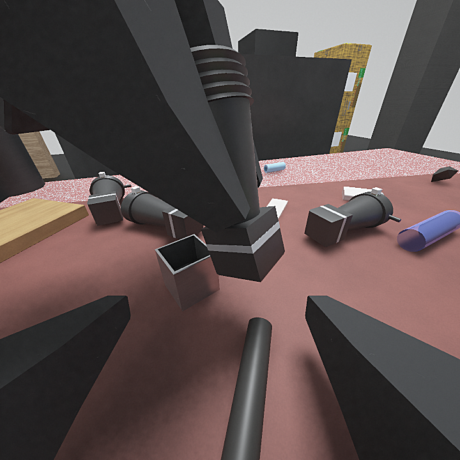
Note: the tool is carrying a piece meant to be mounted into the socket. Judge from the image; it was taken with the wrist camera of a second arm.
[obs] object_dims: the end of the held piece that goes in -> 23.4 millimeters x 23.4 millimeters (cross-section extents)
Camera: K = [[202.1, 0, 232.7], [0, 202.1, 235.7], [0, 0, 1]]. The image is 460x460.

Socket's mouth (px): [185, 251]
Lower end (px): [251, 264]
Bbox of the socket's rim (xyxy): [157, 235, 213, 271]
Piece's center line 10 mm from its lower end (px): [246, 245]
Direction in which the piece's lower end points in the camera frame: [0.27, 0.90, 0.33]
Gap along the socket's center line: 10 mm
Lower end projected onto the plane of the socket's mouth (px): [250, 279]
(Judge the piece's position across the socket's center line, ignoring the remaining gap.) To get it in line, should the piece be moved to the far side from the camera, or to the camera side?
To the far side from the camera, 27 mm.
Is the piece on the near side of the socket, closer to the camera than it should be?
Yes
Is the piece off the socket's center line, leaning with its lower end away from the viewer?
No
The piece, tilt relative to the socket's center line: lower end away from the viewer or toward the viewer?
Toward
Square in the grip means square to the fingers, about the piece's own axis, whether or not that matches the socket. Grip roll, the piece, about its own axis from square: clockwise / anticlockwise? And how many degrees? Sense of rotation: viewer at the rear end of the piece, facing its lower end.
19° clockwise
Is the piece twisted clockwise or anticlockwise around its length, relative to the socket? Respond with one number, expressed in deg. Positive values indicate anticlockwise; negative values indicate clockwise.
17
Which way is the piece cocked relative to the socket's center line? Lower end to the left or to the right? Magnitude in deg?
13° right
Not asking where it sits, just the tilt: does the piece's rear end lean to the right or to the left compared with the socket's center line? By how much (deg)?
13° left
